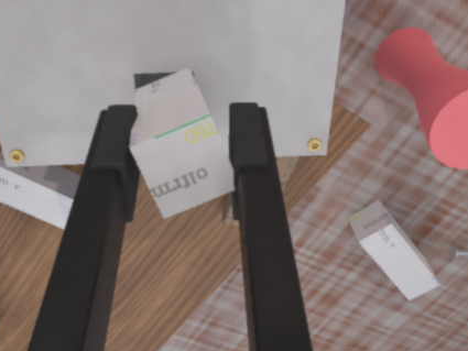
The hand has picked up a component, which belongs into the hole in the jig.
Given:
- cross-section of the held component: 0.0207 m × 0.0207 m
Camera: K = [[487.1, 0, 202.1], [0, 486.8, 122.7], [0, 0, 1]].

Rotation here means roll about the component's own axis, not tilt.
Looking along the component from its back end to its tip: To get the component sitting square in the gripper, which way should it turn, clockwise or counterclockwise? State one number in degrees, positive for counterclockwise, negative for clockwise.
-21

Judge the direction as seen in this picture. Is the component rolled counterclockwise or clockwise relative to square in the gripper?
Counterclockwise

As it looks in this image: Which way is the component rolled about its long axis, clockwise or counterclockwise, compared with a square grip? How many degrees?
21° counterclockwise

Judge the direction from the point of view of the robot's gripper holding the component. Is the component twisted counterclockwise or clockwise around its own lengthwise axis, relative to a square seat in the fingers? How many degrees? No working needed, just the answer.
21° counterclockwise
